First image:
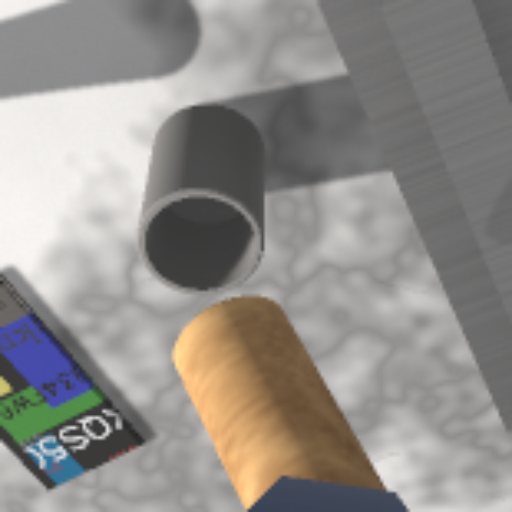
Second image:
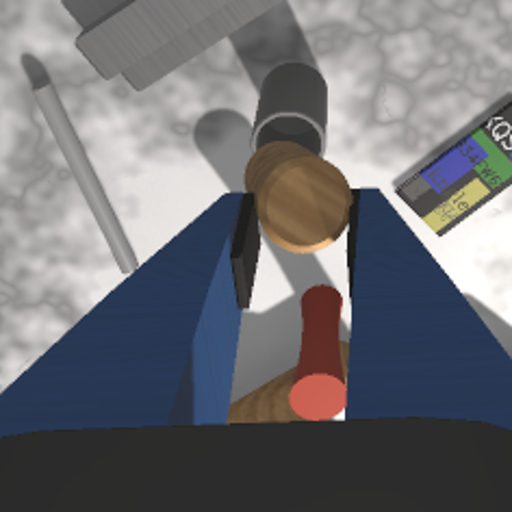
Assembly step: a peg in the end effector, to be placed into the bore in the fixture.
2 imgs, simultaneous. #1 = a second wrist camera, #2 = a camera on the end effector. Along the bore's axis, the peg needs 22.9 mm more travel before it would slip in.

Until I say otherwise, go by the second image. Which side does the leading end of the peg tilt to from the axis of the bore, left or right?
Left
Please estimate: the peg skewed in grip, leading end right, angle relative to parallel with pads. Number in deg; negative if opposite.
-13
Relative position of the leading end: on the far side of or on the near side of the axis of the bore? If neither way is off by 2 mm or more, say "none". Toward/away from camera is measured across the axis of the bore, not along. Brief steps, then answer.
The second image: leading end at (280, 176), bore at (288, 144)
The first image: leading end at (227, 332), bore at (200, 244)
Let g be the gap along the axis, d the offset away from the second image's camera, and s the offset to the right in the second image
s ≈ -1.0 mm
In the second image it looks 7.2 mm out along the axis: 0.49 g + 0.87 d = 7.2
In the first image it looks 11.8 mm out along the axis: 0.52 g - 0.17 d + 0.84 s = 11.8
Solving: g = 22.8 mm, d = -4.6 mm
Answer: Near side
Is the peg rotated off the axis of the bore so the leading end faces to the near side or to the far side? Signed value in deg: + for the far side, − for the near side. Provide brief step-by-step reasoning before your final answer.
Leading end at (280, 176)
30 mm back along its center line: (294, 192)
If it were straight, that would be at (270, 259)
The difference has a component of 58.9 px to the near side
At about 4.47 px/mm, that's 58.9 / 4.47 = 13.2 mm
Its back end leans asin(13.2 / 30) = 26° that way, so its leading end points to the far side
Answer: 26
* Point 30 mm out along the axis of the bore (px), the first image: (189, 360)
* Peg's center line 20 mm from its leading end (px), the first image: (284, 440)
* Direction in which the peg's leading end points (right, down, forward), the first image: [-0.48, -0.65, 0.59]
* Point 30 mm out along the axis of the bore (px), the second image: (280, 212)
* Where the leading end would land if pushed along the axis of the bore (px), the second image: (286, 128)
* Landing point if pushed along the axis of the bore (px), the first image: (231, 246)
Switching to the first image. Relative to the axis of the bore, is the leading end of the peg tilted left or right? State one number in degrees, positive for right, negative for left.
-24
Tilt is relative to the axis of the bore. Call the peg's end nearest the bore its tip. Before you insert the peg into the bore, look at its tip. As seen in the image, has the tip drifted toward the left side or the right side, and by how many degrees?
The left side, 24 degrees
